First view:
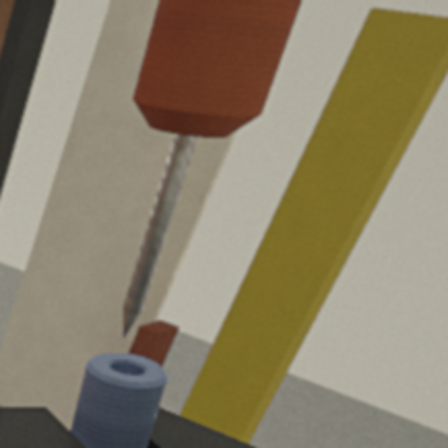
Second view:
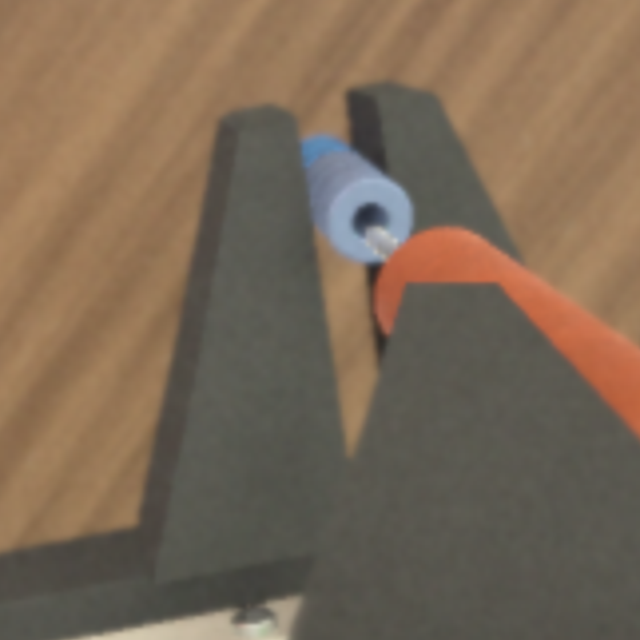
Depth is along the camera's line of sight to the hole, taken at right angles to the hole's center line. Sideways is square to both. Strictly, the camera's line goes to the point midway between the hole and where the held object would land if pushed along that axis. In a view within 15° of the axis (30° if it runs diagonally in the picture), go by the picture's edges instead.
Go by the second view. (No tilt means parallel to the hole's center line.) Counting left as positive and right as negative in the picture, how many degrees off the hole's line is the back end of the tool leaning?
-2°

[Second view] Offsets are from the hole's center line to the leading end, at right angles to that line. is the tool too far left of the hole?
yes

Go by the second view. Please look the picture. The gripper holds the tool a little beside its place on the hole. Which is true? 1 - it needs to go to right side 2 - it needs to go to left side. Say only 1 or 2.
1
